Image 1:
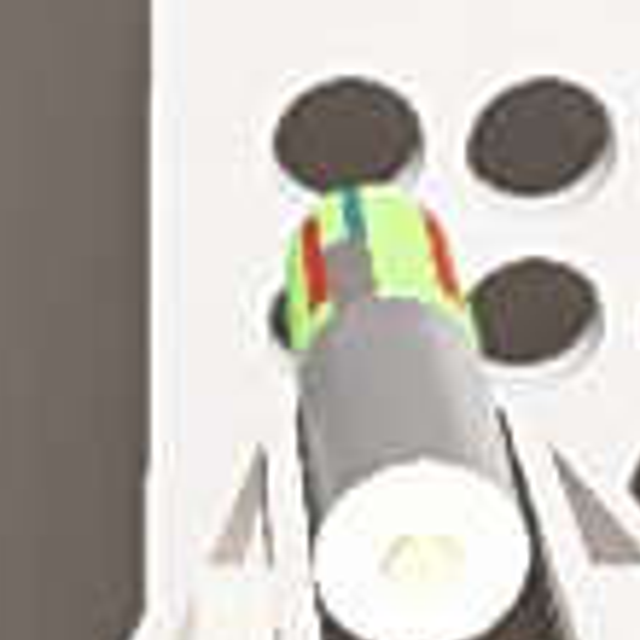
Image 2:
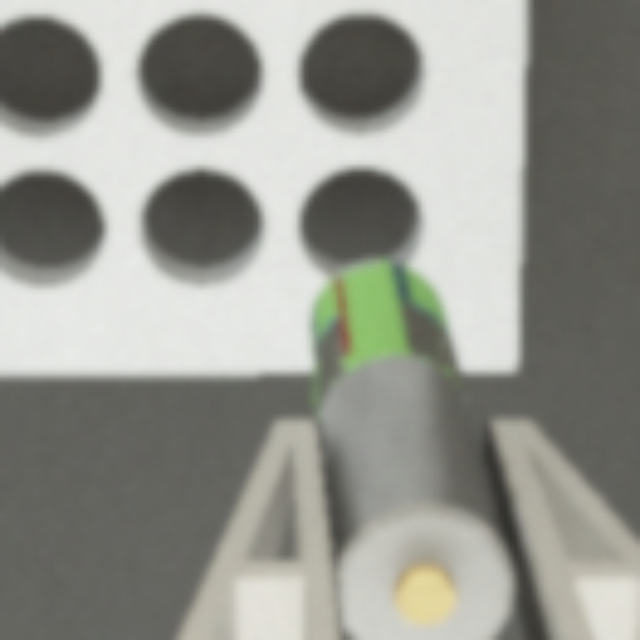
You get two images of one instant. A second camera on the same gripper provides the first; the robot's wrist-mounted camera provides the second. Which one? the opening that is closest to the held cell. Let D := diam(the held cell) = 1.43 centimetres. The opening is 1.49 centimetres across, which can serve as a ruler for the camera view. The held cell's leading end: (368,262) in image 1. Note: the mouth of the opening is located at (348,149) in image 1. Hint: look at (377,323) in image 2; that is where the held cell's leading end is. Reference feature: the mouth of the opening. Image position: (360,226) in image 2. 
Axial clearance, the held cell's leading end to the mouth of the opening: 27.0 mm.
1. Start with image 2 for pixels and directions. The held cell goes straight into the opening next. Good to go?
Yes. It's lined up and straight, so push it straight in.

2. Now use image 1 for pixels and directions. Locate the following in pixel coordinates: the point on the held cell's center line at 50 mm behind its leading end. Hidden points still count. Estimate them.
(422,561)

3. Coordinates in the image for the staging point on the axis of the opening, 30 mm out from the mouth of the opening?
(371,276)

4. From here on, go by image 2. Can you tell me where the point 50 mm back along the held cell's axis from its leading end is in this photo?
(424,589)

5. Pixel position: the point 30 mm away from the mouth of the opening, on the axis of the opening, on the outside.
(379,335)

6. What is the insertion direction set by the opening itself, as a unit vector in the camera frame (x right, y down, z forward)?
[0.00, -0.21, 0.98]

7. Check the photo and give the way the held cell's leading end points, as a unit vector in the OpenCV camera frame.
[0.00, -0.21, 0.98]

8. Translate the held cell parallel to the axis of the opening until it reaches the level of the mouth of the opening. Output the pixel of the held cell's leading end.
(360,226)

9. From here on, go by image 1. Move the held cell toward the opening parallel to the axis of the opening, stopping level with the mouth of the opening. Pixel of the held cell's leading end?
(348,149)
